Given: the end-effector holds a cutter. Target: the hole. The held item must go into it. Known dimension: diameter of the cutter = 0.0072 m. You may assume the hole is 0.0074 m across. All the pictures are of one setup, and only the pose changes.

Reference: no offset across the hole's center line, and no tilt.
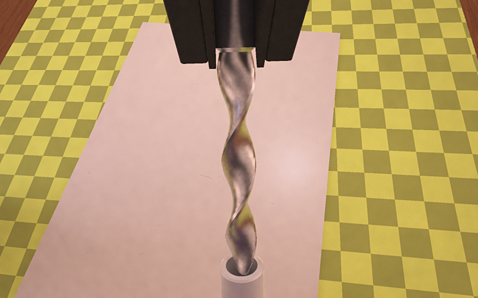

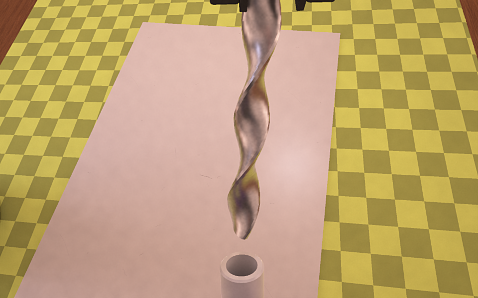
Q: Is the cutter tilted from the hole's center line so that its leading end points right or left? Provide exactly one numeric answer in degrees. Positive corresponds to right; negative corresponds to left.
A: -6.2
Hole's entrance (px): (241, 264)
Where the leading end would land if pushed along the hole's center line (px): (241, 264)

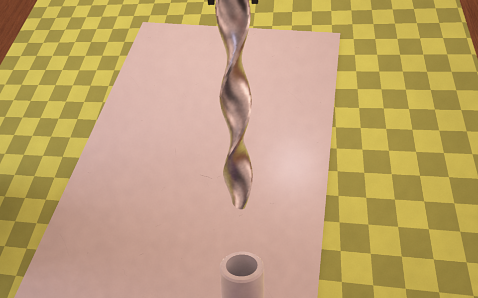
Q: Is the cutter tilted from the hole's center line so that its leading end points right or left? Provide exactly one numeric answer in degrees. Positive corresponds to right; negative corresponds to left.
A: 0.0
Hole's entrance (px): (241, 264)
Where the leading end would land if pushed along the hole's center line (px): (239, 240)

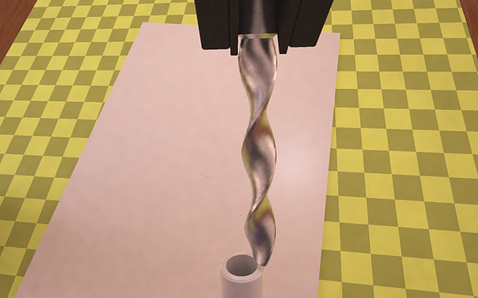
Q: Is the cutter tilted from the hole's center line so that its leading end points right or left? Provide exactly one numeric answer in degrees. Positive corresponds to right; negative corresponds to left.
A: 0.5
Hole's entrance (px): (241, 264)
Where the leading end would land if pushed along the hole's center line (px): (260, 264)

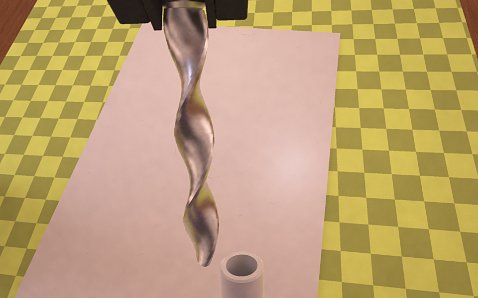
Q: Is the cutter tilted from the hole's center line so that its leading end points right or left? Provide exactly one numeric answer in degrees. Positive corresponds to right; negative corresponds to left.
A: 0.0
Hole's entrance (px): (241, 264)
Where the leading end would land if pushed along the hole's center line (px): (205, 281)
